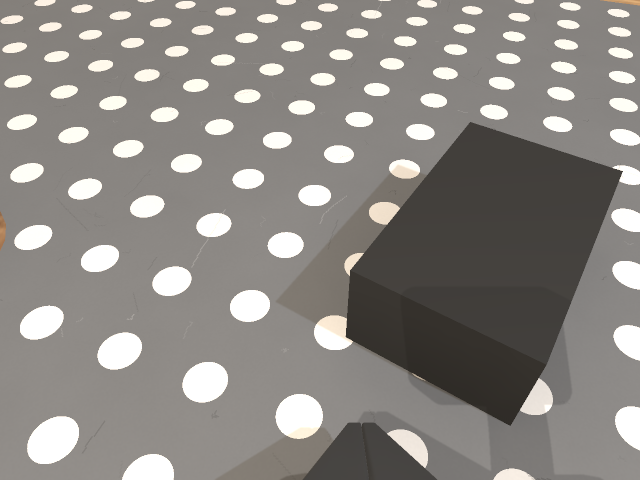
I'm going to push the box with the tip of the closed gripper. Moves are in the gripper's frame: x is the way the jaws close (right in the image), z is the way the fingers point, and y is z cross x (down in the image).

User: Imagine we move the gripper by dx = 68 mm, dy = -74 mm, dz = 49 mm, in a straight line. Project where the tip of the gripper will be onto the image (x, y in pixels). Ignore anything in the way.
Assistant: (576, 137)

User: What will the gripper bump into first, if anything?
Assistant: The box

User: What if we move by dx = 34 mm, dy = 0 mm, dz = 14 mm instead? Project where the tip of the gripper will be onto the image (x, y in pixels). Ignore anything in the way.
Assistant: (484, 418)
